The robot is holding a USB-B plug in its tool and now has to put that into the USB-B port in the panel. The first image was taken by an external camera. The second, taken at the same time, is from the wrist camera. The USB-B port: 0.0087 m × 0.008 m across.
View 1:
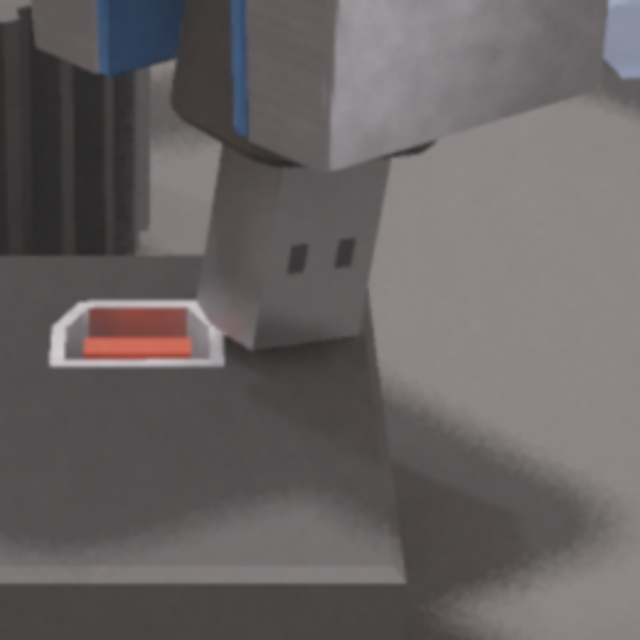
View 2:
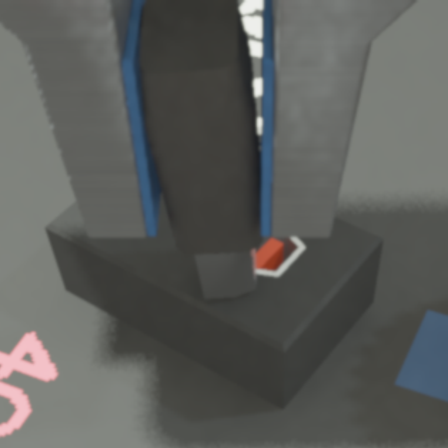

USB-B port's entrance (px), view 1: [137, 333]
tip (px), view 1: [268, 323]
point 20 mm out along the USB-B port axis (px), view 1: [137, 8]
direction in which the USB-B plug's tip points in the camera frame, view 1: [-0.12, 0.85, 0.52]
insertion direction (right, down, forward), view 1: [0.03, 0.84, 0.54]
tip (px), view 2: [230, 275]
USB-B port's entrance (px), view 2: [265, 249]
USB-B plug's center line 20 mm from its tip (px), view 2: [211, 163]
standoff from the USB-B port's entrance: 0.8 mm
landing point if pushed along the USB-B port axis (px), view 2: [230, 279]
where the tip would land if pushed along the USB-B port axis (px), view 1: [268, 336]
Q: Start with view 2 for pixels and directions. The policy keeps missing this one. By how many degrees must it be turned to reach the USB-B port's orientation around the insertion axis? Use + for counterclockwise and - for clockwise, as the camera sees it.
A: -35.2°
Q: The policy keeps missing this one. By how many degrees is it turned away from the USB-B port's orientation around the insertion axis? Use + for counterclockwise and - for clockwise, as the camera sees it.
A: 35.2°
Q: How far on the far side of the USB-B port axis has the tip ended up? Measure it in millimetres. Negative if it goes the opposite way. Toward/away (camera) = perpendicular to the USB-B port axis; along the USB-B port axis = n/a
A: -6.0
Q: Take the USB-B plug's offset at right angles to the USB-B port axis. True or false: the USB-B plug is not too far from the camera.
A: True
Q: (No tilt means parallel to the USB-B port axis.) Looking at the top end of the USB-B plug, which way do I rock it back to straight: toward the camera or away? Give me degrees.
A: Away from the camera, 7.5°
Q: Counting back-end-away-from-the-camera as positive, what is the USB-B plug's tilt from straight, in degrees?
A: -7.5 degrees
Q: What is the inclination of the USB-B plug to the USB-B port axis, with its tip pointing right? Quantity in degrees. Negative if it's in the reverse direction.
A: 3.5
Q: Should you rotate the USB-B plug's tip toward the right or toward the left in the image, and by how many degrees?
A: Toward the left, 3.5°
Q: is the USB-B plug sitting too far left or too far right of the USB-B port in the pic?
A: too far left
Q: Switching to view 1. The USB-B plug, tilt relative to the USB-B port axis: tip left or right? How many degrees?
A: left, 8.1 degrees
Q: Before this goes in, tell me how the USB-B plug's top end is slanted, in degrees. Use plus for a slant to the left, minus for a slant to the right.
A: -8.1°
